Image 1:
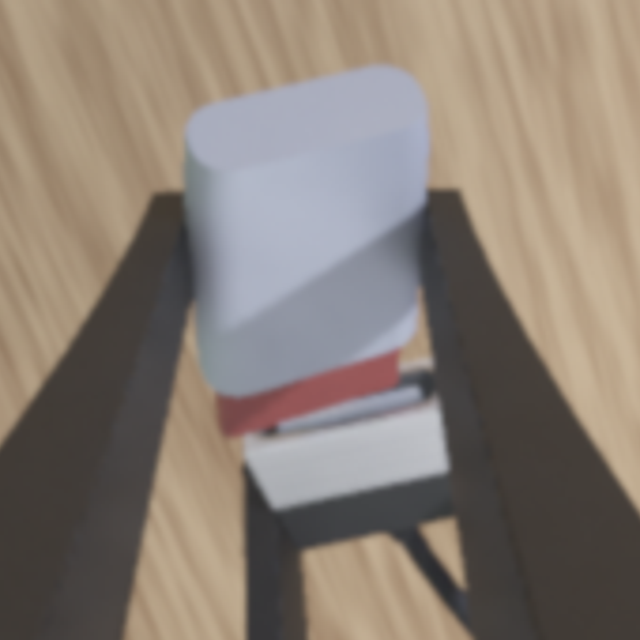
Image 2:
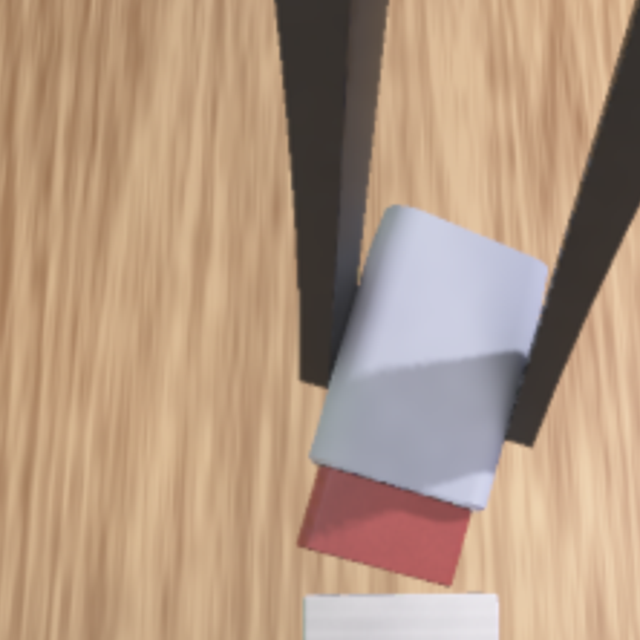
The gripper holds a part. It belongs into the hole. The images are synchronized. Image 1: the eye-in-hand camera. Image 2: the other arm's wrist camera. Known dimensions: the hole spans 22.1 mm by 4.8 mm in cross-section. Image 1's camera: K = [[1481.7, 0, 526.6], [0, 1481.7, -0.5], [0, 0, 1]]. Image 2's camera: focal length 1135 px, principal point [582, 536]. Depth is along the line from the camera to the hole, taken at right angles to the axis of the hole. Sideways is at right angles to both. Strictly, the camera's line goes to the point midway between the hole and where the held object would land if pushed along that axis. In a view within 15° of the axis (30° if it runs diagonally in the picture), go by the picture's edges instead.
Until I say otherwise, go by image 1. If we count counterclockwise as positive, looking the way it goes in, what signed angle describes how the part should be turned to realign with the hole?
-18°

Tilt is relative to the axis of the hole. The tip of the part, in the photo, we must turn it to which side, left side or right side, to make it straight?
right

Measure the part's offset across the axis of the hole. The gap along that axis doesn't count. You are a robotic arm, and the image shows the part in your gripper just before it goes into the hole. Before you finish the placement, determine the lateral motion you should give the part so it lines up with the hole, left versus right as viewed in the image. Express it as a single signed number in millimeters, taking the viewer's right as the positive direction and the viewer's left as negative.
+3.7 mm

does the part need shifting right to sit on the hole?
yes

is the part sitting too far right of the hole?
no

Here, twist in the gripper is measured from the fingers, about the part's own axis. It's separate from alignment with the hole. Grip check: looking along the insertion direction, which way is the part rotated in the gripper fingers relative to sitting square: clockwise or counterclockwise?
Counterclockwise
